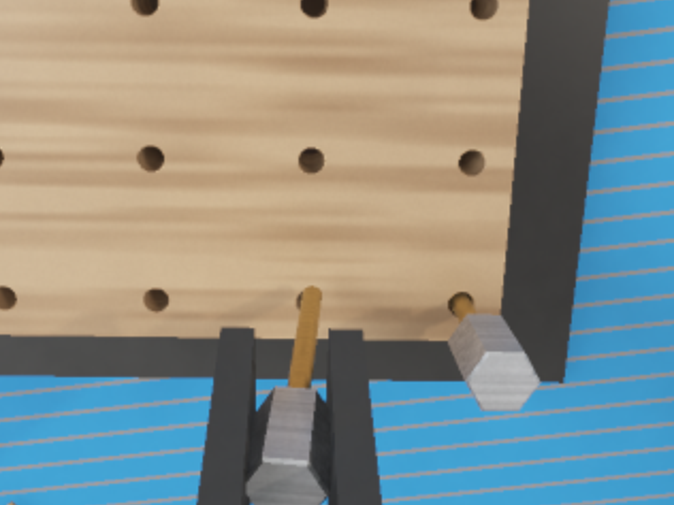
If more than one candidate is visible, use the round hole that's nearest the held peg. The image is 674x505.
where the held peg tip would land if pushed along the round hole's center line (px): [311, 282]
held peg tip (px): [312, 294]
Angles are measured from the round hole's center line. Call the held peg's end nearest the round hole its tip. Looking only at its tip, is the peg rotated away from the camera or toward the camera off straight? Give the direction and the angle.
Toward the camera, 9°
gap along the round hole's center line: 7.1 mm
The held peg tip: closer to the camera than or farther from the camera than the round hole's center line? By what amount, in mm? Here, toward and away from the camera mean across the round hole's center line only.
closer, 4.8 mm
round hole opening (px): [308, 302]
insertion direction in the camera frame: [0.00, -0.27, 0.96]
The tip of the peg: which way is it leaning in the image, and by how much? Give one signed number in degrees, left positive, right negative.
-6°
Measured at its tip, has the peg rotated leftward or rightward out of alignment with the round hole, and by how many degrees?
Rightward, 6°
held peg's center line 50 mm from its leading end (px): [289, 456]
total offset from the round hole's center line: 4.9 mm
